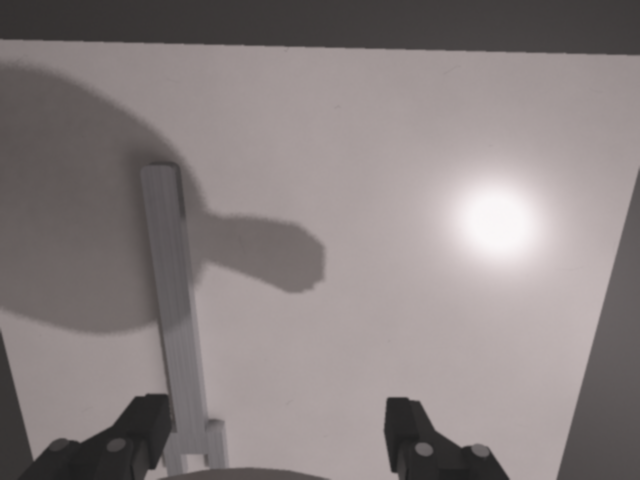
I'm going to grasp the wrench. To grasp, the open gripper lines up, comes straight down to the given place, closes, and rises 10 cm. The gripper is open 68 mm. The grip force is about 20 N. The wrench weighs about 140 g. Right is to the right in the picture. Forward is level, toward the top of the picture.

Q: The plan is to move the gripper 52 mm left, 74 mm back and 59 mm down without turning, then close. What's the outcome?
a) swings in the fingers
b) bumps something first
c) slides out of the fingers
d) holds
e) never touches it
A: d

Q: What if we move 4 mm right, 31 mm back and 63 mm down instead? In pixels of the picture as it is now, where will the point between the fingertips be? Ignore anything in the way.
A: (299, 373)

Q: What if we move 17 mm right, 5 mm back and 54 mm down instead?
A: (327, 334)

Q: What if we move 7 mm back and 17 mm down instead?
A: (282, 396)

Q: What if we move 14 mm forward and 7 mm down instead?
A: (278, 364)

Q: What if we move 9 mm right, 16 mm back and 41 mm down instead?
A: (309, 374)
